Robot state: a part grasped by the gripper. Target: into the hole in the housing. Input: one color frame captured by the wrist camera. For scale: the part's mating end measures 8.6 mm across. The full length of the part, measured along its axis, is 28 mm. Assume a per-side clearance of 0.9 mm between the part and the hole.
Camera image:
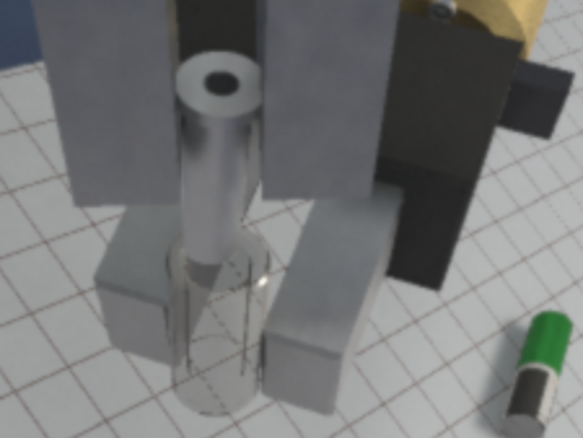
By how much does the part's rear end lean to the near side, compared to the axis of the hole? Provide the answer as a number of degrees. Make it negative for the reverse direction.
0
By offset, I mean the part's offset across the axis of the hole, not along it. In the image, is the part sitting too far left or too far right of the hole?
Left
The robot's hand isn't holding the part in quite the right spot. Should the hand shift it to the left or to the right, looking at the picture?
It should shift it to the right.
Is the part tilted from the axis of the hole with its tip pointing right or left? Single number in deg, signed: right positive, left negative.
-2
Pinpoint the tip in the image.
[209, 242]
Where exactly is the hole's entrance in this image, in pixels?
[218, 259]
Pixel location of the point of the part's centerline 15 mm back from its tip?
[215, 165]
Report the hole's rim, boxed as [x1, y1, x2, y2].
[184, 233, 252, 286]
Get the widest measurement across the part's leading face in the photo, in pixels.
58
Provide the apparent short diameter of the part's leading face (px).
44
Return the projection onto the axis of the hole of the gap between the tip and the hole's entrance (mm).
4
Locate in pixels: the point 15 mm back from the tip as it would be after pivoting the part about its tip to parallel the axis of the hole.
[211, 165]
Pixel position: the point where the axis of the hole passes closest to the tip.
[218, 241]
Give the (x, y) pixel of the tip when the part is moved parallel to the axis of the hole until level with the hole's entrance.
[209, 259]
